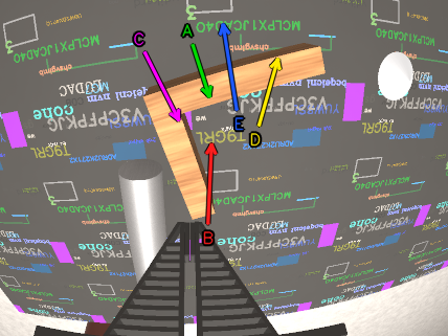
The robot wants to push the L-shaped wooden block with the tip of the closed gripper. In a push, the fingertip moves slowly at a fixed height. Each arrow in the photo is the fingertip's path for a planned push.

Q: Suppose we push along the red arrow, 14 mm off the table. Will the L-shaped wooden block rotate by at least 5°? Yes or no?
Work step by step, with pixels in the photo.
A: The push goes from (208, 223) to (211, 144).
In the photo, it goes mostly up.
The center of mass is at (213, 114).
The push's line passes through the center of mass.
Pushing up, through the center of mass, slides it with almost no turn.
Answer: No
